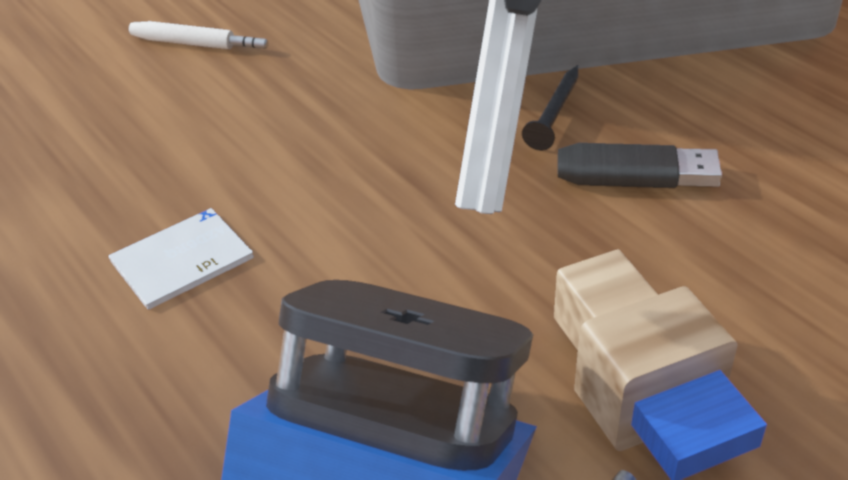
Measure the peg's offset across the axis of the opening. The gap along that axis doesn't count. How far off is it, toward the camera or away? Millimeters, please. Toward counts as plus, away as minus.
-8.3 mm

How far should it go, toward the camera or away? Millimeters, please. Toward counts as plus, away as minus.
+8.3 mm

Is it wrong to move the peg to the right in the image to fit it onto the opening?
Yes

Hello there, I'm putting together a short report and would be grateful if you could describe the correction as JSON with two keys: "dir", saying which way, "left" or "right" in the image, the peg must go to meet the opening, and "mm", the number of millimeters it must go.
{"dir": "left", "mm": 11.0}

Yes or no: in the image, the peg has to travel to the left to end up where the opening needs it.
Yes
